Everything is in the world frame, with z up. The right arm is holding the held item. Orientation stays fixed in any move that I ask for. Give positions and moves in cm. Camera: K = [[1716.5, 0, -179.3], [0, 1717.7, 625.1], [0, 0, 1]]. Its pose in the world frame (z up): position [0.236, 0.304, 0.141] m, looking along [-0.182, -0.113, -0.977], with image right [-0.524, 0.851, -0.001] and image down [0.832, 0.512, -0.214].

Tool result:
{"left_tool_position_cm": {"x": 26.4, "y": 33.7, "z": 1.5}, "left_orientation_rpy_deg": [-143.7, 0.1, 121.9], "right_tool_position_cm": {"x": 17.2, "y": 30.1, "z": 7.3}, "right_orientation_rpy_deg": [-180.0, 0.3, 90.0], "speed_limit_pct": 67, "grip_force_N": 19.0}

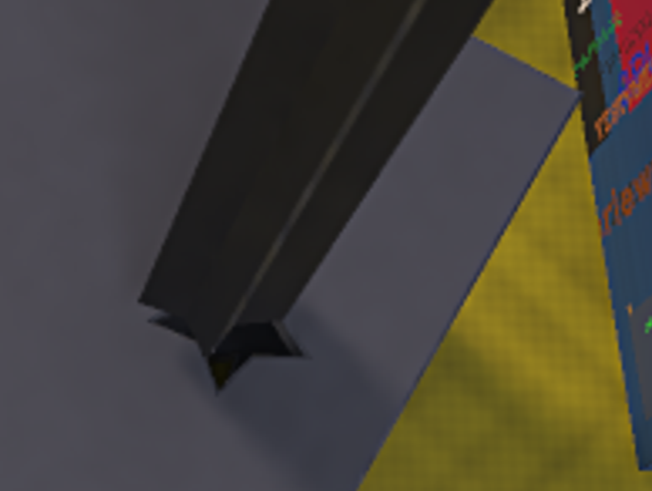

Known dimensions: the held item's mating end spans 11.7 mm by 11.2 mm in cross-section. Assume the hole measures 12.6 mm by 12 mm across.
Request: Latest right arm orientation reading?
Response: [-180.0, 0.3, 90.0]
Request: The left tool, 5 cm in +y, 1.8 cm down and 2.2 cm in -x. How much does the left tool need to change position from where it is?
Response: {"x": -2.2, "y": 5.0, "z": -1.8}
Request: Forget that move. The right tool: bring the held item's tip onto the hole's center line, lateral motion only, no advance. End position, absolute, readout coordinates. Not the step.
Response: {"x": 17.2, "y": 30.4, "z": 7.3}
